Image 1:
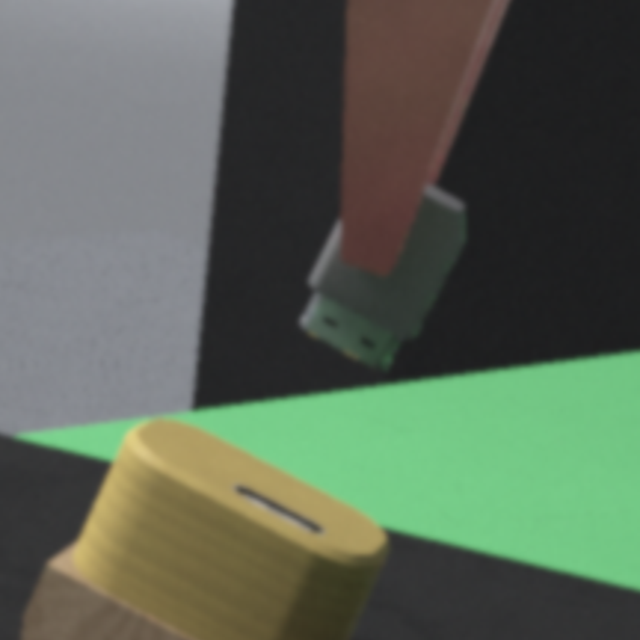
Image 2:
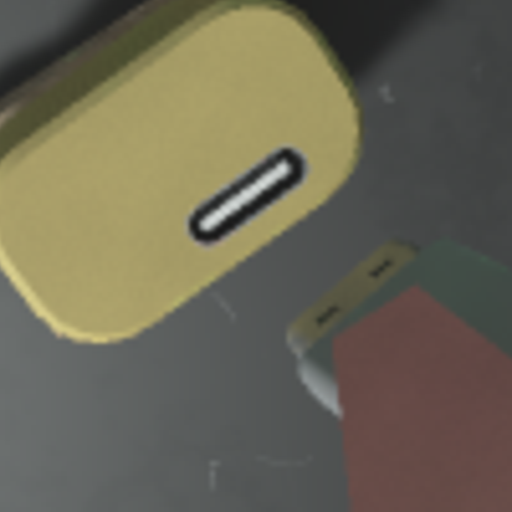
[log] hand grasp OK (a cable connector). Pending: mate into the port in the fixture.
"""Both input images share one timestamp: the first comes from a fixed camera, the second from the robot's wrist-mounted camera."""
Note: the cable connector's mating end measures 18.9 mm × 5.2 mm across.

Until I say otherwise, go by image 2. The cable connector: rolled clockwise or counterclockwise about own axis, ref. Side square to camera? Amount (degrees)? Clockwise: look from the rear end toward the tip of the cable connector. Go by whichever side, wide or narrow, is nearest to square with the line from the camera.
Clockwise, 16°
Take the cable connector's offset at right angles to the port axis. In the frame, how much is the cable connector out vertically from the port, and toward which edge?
5 mm, toward the bottom edge
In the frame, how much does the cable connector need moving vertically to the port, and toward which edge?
5 mm, toward the top edge
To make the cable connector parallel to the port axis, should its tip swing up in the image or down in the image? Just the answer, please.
Down
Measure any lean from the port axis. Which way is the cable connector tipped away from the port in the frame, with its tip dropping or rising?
rising
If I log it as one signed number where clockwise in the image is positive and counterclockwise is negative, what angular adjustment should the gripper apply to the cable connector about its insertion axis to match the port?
4°
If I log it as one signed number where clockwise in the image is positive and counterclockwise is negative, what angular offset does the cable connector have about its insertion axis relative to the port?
-4°
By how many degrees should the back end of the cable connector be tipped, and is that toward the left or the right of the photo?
8°, toward the left.
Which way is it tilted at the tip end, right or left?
left
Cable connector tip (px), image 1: [342, 345]
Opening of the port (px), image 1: [278, 509]
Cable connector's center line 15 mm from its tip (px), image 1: [375, 281]
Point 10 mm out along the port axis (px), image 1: [299, 464]
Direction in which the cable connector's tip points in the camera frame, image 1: [-0.43, 0.87, 0.23]
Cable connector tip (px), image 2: [350, 296]
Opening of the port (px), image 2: [247, 196]
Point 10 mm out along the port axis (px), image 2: [265, 209]
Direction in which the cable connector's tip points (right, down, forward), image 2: [-0.21, -0.28, 0.94]
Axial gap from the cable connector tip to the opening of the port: 37 mm
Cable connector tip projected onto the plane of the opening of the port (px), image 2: [265, 233]
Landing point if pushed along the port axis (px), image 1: [267, 514]
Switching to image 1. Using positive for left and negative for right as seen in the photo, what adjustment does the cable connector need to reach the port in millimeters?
-2 mm
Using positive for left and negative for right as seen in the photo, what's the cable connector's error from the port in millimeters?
+2 mm
